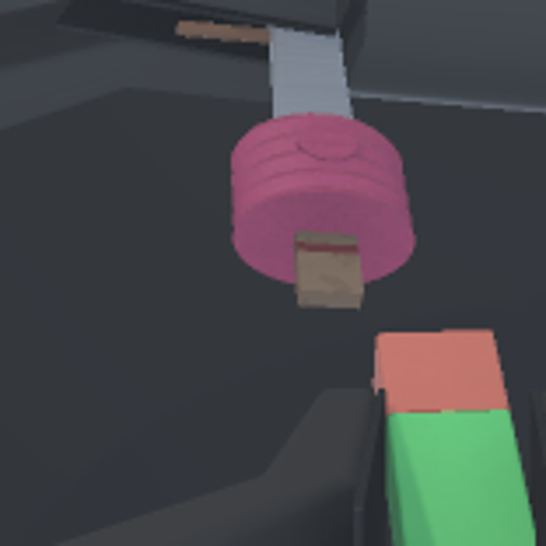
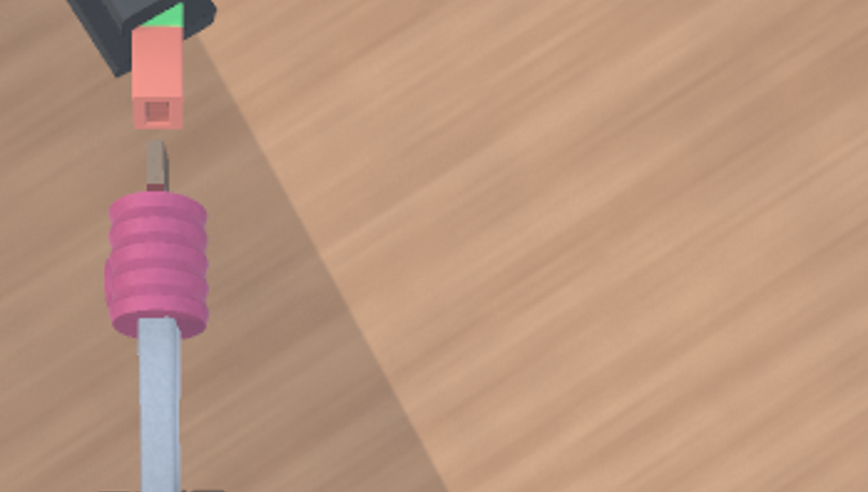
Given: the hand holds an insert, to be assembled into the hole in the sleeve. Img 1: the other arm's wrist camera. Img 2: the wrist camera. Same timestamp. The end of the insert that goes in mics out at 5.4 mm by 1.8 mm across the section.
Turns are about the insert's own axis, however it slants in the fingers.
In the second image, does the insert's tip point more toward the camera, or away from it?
away
